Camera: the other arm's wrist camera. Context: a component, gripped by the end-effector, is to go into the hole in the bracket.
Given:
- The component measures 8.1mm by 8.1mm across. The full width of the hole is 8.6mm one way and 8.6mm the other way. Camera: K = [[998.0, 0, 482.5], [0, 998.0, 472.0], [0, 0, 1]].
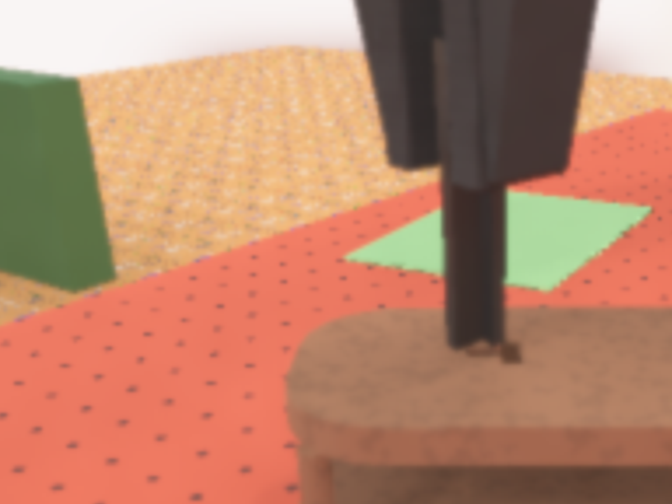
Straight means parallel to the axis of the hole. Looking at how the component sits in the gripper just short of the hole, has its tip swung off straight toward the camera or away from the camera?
Its tip has swung 10° away from the camera.
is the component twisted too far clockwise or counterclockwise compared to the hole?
counterclockwise
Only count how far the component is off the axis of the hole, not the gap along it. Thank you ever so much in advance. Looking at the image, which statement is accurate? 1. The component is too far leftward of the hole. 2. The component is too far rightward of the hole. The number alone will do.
1
